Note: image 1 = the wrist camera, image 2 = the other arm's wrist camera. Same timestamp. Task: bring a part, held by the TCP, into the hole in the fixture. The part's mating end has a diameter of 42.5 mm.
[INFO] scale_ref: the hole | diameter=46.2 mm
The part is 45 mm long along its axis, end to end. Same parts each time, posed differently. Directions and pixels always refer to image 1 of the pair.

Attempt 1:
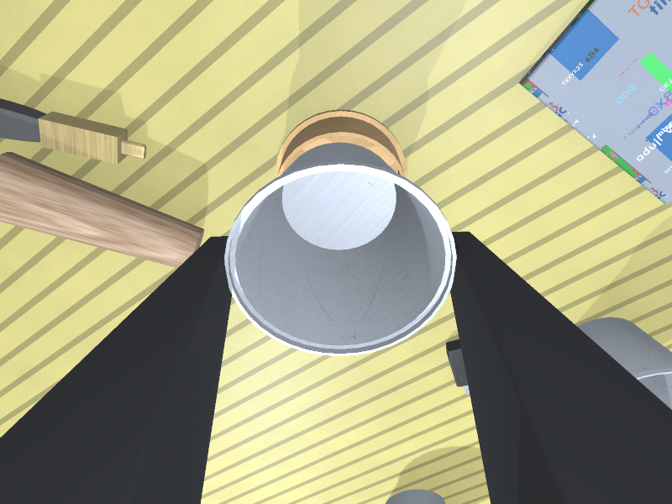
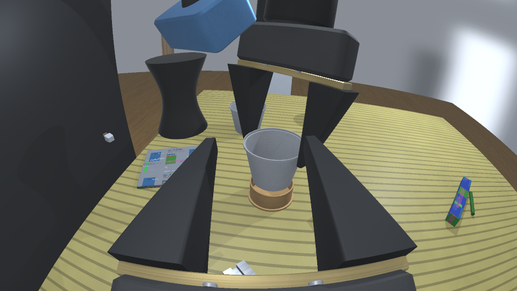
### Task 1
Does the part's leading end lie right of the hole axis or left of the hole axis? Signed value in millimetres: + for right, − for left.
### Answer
-0.7
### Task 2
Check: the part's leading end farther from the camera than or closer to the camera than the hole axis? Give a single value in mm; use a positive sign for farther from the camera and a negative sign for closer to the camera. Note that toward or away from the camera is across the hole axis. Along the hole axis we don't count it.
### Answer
-1.5

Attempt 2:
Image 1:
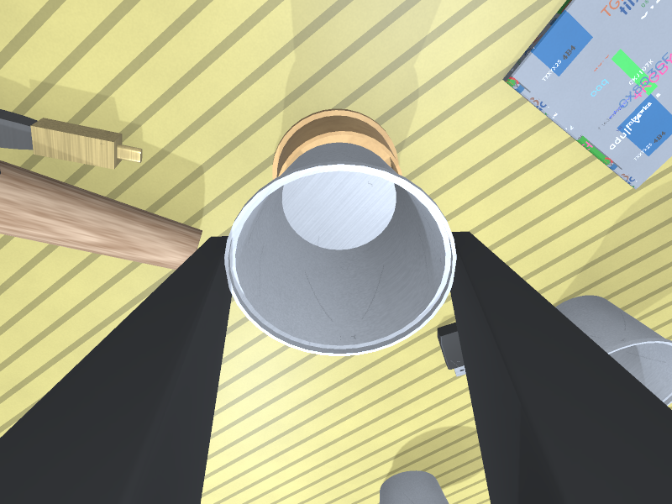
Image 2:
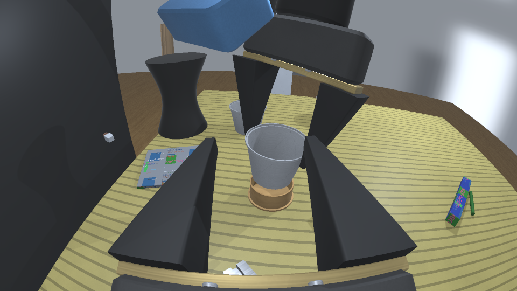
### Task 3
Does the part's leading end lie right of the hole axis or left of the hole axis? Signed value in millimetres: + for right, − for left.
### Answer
-1.0
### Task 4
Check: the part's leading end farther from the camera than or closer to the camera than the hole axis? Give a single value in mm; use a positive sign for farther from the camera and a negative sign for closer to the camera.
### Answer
-3.3

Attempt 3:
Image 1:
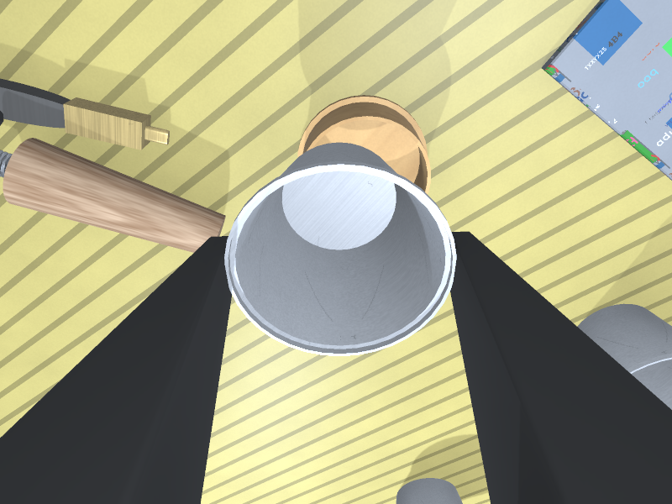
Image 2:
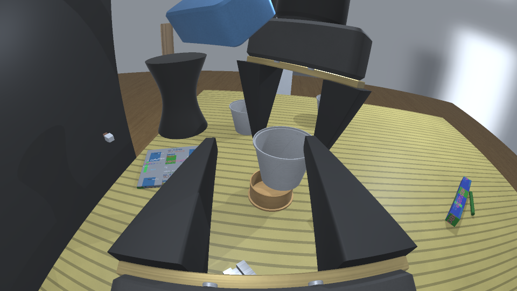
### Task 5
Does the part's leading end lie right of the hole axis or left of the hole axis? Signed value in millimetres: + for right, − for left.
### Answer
-9.9
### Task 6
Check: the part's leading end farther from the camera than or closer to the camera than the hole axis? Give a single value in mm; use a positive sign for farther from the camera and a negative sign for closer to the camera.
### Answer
1.9

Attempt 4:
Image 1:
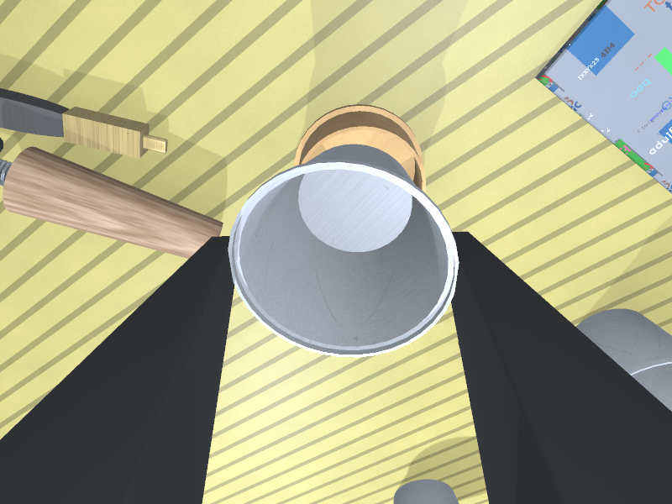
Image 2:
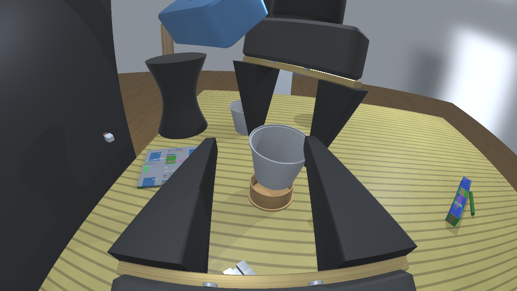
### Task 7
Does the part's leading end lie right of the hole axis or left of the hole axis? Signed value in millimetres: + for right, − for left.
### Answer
-2.6
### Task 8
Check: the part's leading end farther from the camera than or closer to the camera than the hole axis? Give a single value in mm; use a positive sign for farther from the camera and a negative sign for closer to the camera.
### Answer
-0.5

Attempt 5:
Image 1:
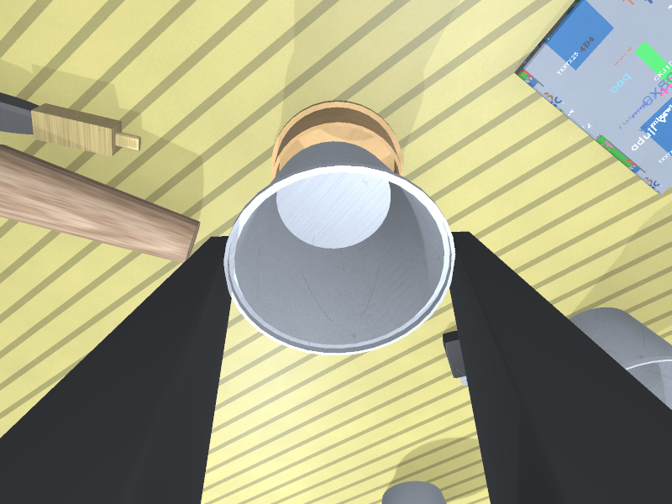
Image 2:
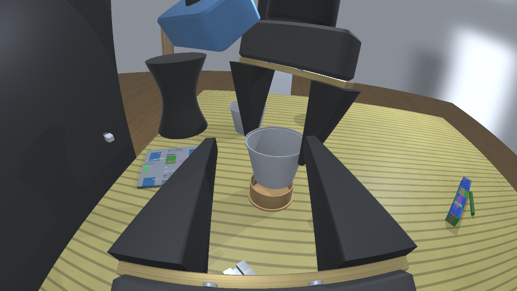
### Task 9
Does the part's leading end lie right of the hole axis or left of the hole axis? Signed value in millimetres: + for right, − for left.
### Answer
-1.5
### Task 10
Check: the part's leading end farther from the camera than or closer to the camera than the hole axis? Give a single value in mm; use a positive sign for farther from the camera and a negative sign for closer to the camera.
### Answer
0.9
